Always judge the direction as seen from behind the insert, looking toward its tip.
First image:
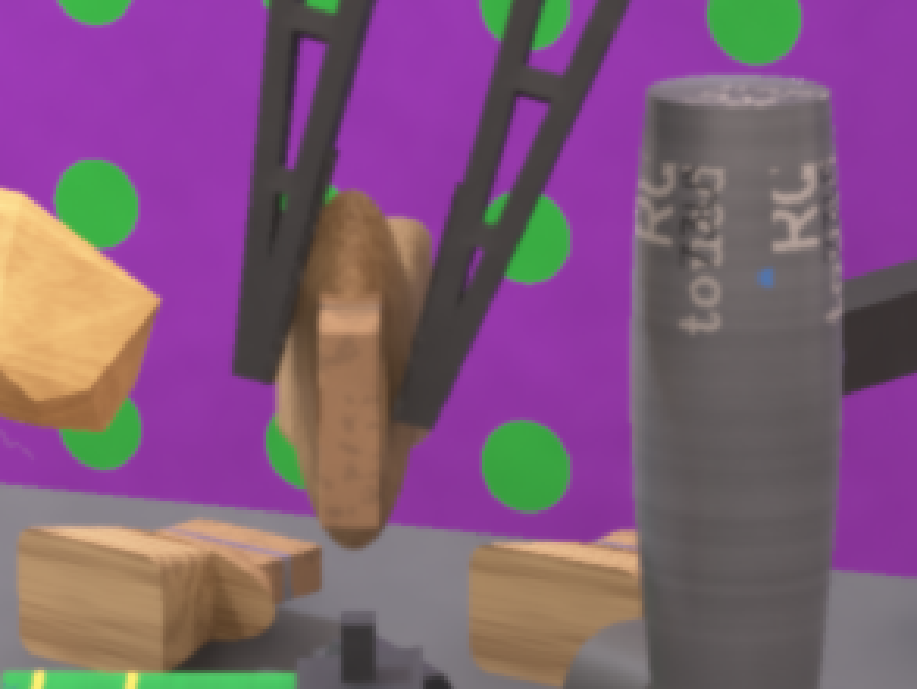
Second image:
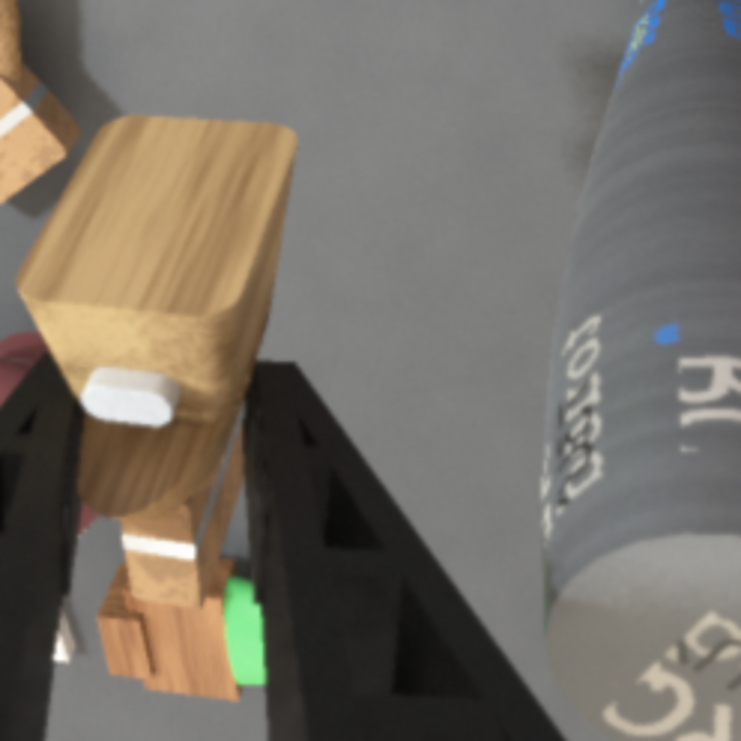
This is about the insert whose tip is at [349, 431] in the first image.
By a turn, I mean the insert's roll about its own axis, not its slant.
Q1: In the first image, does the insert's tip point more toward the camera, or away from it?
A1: Toward
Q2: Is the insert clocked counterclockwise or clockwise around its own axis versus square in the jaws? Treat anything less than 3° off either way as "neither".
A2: Clockwise
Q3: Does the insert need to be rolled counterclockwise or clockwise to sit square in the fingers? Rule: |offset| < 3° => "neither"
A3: Counterclockwise
